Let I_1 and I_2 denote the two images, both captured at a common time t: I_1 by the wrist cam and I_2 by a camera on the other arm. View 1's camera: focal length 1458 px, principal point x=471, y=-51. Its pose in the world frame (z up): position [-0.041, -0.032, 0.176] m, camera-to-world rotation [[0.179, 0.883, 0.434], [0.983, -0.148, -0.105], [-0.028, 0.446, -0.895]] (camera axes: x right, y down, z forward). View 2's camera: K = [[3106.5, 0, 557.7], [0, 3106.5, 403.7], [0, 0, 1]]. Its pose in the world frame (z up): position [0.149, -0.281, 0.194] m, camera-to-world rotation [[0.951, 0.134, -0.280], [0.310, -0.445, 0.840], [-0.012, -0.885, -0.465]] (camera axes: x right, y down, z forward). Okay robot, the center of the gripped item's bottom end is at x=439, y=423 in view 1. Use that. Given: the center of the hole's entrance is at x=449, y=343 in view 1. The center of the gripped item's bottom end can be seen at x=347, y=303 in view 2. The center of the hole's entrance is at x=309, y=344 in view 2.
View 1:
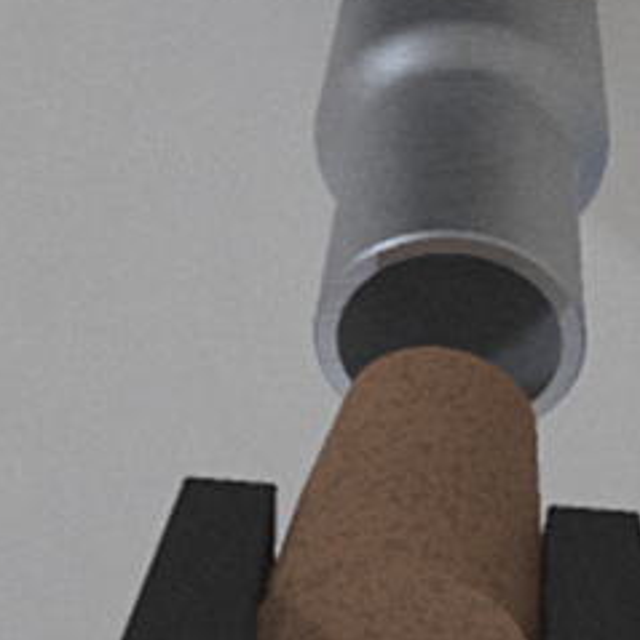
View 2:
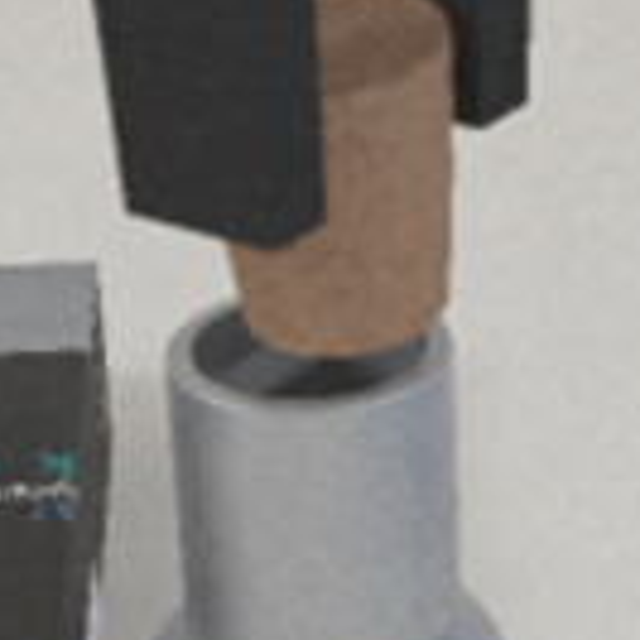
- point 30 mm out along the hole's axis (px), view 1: x=432, y=617
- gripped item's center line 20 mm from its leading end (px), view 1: x=403, y=605
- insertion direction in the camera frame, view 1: [0.03, -0.45, 0.89]
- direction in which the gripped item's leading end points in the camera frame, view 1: [0.12, -0.43, 0.89]
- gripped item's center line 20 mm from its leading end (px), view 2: x=322, y=96
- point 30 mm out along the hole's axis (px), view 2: x=291, y=26
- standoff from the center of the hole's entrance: 5.4 mm
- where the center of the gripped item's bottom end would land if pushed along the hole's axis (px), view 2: x=350, y=358
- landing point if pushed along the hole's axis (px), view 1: x=442, y=381
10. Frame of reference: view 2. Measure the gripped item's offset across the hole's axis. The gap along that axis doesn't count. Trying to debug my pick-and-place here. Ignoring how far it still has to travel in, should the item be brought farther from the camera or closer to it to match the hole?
Farther
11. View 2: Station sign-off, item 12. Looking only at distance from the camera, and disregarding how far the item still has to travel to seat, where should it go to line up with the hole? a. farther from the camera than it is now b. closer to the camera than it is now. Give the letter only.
a
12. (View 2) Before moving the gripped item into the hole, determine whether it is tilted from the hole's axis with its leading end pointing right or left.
right
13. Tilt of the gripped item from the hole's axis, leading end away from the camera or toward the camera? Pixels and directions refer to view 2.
away
